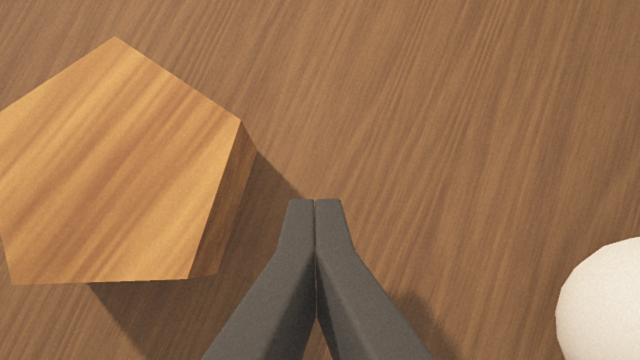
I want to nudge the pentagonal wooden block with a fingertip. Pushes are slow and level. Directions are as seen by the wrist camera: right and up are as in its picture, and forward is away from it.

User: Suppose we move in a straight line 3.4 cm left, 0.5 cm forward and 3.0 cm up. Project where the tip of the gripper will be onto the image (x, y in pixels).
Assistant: [216, 141]

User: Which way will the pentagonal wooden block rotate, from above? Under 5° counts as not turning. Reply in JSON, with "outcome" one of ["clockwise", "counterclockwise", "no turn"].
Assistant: {"outcome": "counterclockwise"}

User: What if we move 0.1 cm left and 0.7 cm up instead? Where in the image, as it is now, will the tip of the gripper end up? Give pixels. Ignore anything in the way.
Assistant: [312, 210]
